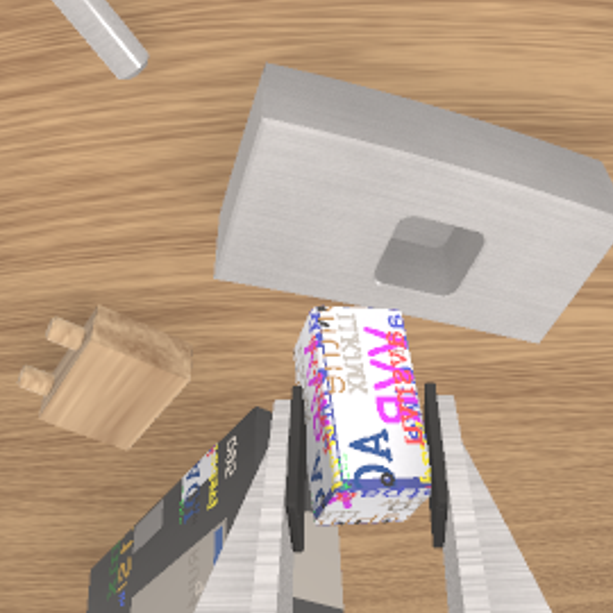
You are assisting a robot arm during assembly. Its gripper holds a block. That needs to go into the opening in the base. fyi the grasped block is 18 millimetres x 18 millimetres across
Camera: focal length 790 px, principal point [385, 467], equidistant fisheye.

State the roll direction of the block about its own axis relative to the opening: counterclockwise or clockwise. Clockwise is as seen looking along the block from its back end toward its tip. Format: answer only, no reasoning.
counterclockwise

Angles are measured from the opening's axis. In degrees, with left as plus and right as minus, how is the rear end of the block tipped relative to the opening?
-3°

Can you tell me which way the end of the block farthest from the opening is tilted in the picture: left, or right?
Right

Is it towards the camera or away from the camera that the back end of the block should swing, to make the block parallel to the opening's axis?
towards

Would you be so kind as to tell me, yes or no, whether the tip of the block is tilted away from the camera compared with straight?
No

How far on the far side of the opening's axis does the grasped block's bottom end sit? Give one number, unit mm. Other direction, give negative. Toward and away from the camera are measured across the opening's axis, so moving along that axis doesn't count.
-8.5

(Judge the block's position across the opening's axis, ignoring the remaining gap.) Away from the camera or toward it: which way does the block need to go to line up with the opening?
away

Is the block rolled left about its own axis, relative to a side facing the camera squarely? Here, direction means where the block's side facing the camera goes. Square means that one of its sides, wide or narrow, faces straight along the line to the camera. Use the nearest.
no

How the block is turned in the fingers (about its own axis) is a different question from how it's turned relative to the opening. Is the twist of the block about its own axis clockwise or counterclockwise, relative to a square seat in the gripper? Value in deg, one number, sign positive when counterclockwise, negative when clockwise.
-18
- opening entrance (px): [429, 259]
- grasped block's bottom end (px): [345, 332]
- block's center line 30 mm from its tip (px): [368, 475]
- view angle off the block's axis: 59 deg
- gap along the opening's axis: 27.2 mm
